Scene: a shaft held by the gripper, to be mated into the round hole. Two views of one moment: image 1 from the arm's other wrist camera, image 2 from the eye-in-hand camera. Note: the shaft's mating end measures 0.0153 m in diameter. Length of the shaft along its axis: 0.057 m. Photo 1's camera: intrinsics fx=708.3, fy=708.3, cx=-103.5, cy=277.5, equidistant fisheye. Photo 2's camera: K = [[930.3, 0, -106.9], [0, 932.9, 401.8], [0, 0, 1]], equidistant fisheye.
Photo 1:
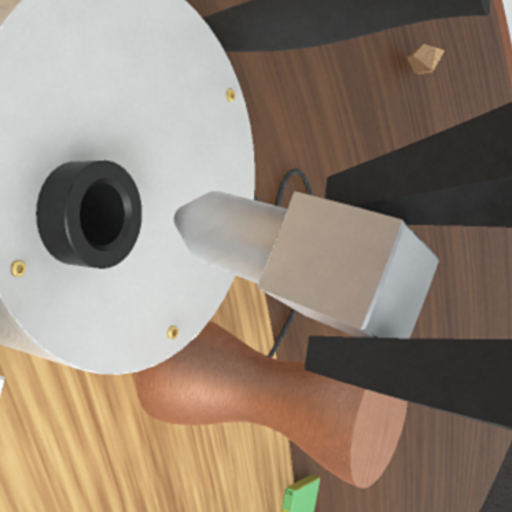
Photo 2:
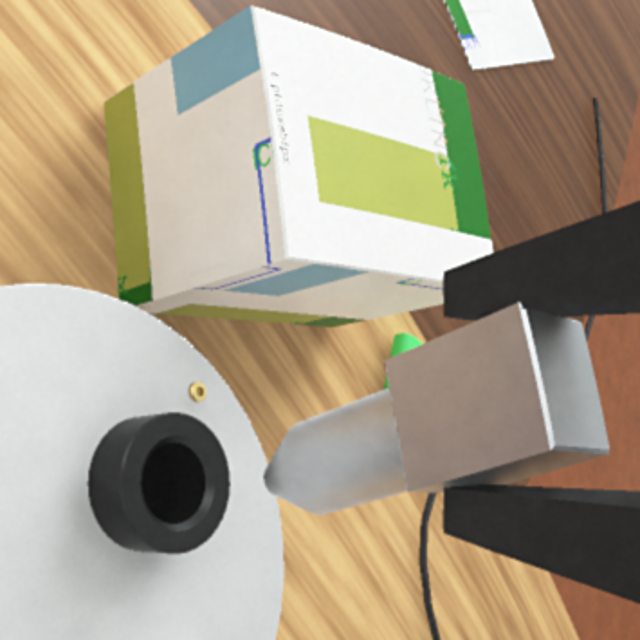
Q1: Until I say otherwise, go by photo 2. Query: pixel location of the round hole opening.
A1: (178, 483)

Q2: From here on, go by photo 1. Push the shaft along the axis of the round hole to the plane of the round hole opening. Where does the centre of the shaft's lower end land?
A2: (103, 213)

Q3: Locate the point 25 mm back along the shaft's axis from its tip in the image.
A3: (267, 245)

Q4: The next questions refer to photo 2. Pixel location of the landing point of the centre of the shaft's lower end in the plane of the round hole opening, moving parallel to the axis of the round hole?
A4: (183, 482)

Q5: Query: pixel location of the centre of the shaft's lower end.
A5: (274, 480)

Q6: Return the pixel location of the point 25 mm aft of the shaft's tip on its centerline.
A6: (388, 443)

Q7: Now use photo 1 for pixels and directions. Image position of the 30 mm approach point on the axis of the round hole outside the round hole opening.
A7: (201, 219)

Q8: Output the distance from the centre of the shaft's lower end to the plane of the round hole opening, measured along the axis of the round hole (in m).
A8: 0.0255

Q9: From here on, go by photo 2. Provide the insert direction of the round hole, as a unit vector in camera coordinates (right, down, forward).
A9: [-0.34, 0.09, 0.93]

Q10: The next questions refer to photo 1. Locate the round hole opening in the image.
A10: (106, 214)

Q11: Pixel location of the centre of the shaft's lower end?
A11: (182, 217)

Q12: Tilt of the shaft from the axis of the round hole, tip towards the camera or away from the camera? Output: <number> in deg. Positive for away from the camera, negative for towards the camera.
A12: 6

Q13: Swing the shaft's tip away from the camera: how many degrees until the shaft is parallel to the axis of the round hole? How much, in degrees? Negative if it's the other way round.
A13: -6

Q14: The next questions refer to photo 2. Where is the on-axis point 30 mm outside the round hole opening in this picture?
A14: (288, 479)

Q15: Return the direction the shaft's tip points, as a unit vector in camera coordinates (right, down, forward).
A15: [-0.38, 0.28, 0.88]

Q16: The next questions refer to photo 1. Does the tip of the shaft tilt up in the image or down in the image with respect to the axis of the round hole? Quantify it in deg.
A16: 10 deg up

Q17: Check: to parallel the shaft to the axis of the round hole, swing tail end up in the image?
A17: Yes

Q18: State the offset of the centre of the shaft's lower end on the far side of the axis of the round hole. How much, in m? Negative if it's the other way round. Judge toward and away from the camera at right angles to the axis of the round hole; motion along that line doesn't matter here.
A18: -0.0010

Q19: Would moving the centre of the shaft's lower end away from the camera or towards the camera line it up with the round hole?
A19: Away
